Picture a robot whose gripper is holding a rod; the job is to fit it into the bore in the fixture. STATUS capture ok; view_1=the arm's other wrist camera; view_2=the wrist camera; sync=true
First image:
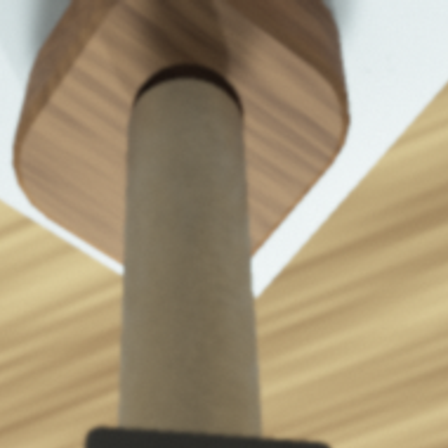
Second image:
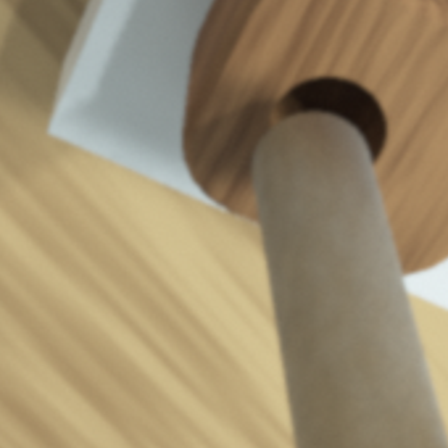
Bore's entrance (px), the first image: (187, 118)
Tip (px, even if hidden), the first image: (185, 127)
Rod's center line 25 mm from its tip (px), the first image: (187, 255)
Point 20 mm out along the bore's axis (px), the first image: (184, 196)
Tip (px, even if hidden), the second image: (310, 164)
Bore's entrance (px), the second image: (328, 131)
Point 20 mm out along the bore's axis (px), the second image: (328, 221)
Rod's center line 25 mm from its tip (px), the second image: (334, 276)
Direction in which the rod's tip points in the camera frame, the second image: [-0.12, -0.69, 0.72]
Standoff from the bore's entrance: 7 mm
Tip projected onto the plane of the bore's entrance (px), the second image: (310, 134)
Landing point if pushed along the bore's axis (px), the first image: (186, 102)

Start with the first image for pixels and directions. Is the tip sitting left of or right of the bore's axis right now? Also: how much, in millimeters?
0 mm

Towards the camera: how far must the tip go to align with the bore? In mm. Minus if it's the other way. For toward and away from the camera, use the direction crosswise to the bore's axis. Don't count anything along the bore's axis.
-2

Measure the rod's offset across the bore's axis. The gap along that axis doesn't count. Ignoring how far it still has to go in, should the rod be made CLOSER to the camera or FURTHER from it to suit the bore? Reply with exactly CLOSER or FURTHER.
FURTHER

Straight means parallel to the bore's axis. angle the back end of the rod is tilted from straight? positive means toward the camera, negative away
-6.7°

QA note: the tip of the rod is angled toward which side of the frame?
Left

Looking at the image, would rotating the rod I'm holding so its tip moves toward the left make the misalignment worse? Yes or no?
Yes
